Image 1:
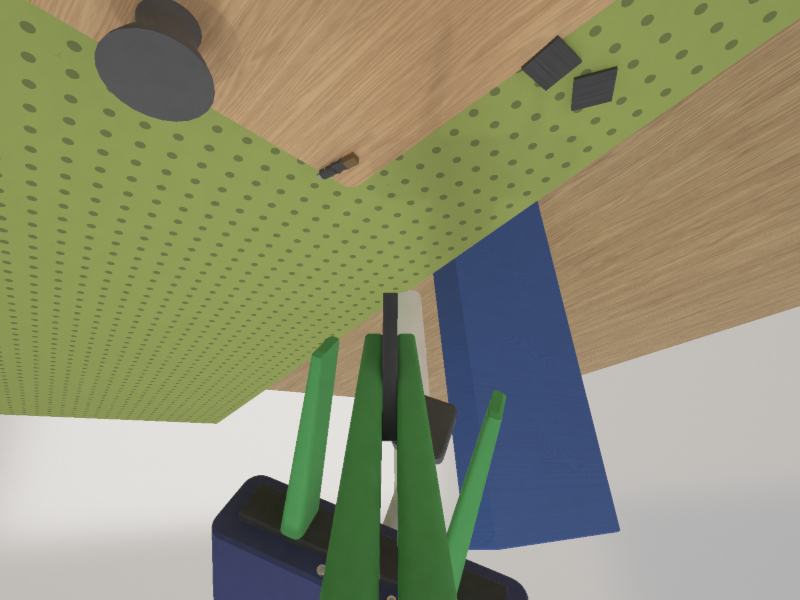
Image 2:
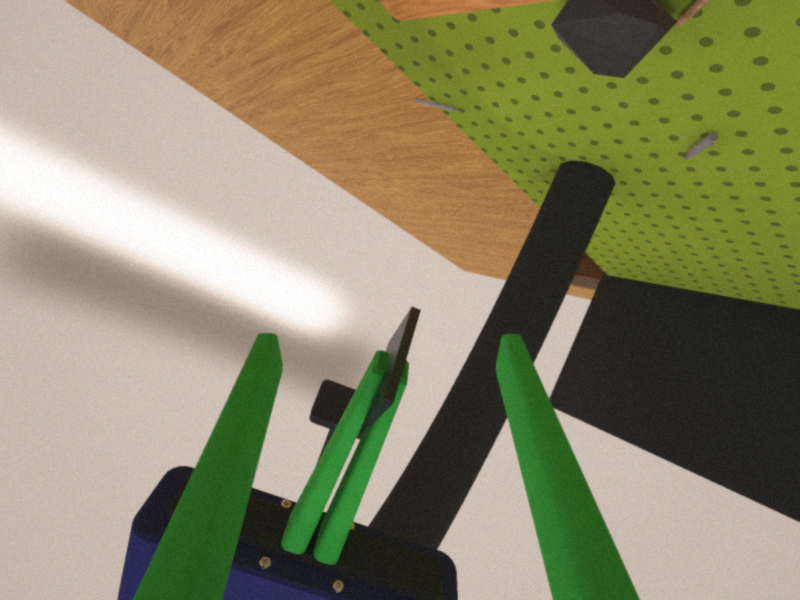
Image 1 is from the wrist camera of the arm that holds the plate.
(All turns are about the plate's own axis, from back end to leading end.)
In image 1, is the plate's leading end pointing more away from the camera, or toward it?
Away
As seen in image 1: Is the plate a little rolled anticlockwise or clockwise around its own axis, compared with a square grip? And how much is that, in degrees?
0 degrees
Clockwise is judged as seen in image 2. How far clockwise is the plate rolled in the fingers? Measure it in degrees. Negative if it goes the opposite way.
0
